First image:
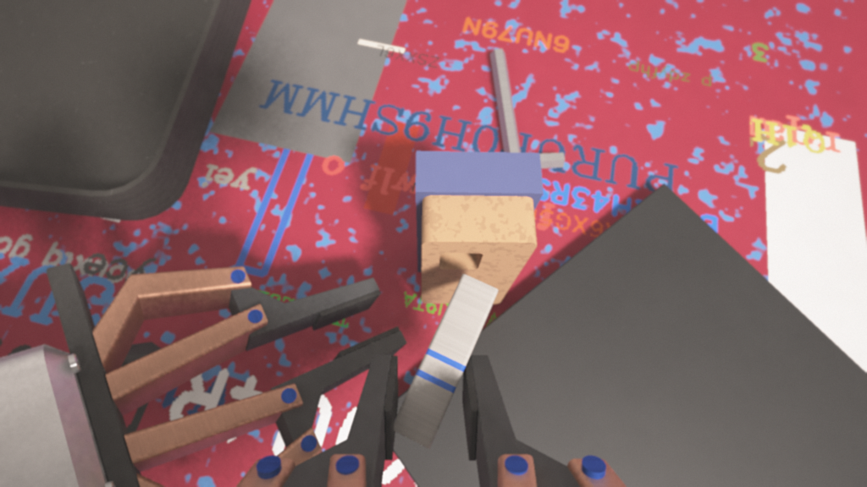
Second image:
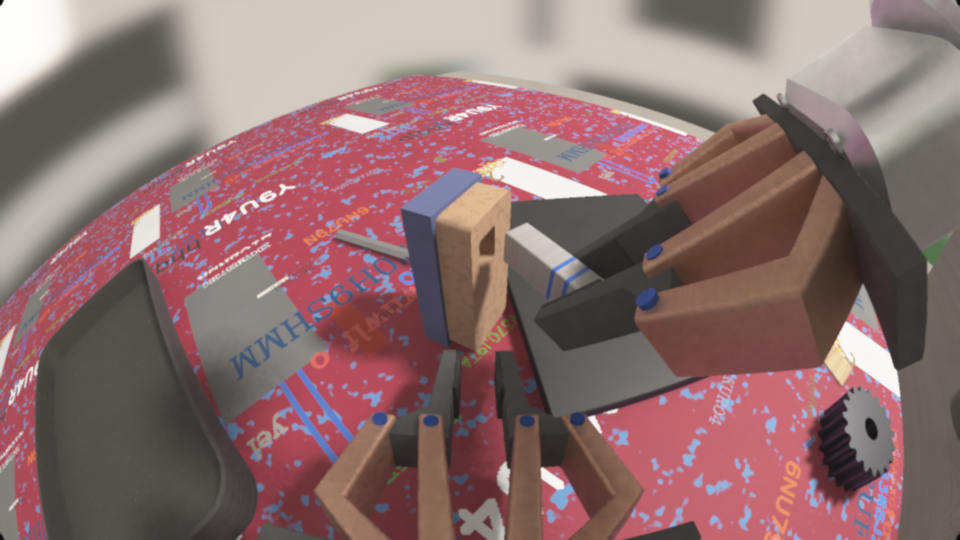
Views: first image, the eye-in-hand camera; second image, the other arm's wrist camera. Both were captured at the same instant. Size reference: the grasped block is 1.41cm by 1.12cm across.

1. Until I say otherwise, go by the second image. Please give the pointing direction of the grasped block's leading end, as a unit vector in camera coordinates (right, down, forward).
[-0.60, -0.56, 0.58]

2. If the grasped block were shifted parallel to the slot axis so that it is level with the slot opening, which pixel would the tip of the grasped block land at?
(493, 235)

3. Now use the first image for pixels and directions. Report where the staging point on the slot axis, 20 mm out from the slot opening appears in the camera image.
(461, 325)

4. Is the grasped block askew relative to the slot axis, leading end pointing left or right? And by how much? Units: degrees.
25° right

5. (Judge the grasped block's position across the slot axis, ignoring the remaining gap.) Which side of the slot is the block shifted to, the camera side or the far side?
The camera side, 3.0 mm.

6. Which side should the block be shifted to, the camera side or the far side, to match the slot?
The far side, 3.0 mm.

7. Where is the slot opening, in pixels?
(460, 261)

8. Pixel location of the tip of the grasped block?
(478, 287)

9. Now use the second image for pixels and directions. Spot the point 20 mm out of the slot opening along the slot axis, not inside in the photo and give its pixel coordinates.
(536, 265)

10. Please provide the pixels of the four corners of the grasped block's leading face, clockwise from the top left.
(505, 232), (528, 222), (524, 250), (503, 261)

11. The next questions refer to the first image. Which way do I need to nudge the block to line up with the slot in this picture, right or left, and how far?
Left, 5.3 mm

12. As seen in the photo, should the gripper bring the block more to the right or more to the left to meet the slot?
It should bring it more to the left.

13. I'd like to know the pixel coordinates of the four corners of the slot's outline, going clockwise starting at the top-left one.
(440, 252), (483, 253), (477, 269), (438, 269)

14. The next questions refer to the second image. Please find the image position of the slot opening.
(487, 249)

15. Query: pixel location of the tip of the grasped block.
(515, 242)

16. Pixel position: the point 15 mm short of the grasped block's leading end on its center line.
(543, 264)

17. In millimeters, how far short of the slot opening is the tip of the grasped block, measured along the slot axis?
9.3 mm

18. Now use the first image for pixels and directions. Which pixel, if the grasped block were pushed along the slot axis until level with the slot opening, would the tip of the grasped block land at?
(477, 258)

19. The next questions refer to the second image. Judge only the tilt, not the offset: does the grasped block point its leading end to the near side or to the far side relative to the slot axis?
far side

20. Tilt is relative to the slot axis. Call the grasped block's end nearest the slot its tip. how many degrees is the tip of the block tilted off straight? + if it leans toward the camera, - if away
-18°

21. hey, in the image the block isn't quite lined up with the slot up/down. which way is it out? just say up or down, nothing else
up
